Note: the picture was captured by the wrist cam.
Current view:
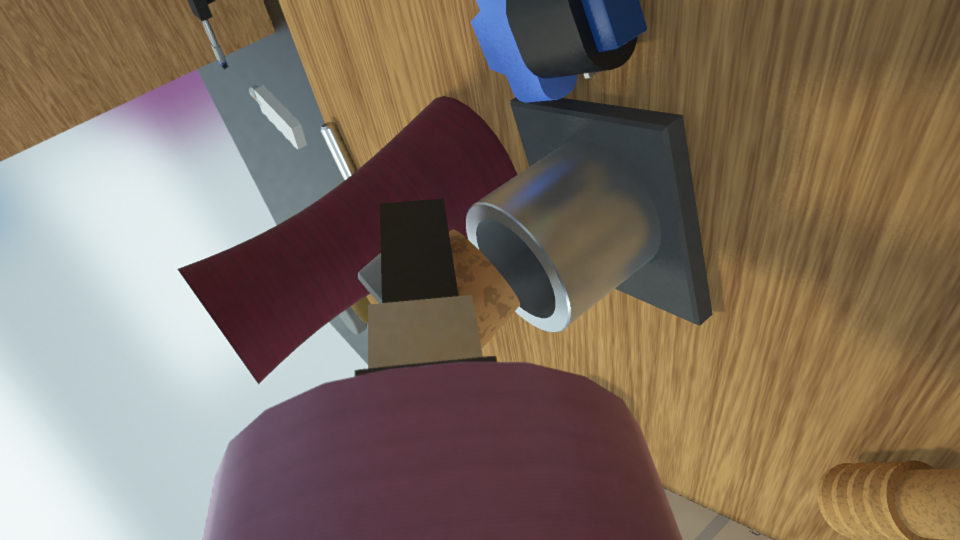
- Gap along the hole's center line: 4.9 mm
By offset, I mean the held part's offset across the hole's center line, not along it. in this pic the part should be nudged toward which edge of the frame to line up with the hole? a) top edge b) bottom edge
b
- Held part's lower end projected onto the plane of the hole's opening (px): (499, 257)
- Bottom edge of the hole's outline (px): (548, 317)
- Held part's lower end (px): (485, 268)
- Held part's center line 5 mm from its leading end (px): (470, 281)
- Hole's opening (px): (514, 269)
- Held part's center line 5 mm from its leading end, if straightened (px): (470, 278)
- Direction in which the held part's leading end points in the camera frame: [0.74, -0.66, 0.13]
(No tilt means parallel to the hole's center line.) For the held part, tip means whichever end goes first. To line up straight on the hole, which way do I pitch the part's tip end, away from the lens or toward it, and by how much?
Away from the lens, 13°
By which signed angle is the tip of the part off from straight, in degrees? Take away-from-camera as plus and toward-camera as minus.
-13°
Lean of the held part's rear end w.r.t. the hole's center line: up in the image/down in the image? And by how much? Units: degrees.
Down, 6 degrees
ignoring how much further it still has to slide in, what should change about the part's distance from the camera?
make it closer
